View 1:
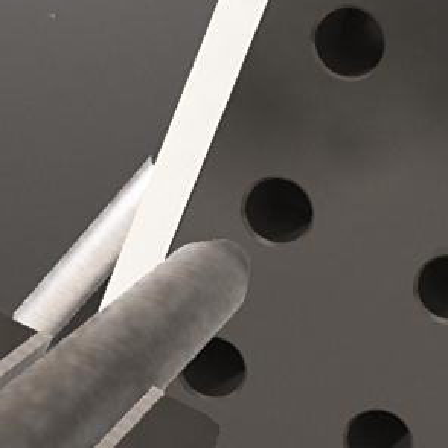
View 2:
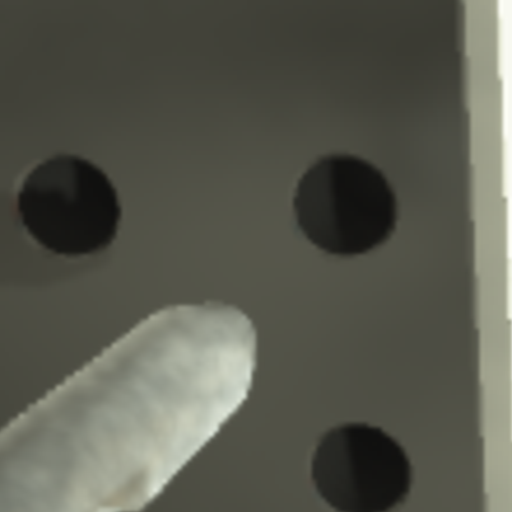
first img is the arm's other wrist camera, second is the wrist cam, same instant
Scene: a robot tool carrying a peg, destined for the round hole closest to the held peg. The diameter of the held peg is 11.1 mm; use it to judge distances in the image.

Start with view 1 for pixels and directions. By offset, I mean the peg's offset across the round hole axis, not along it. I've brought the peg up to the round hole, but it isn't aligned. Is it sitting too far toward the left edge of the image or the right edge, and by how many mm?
The right edge, 3.8 mm
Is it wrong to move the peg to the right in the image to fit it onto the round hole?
Yes
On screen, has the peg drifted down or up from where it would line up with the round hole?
Up
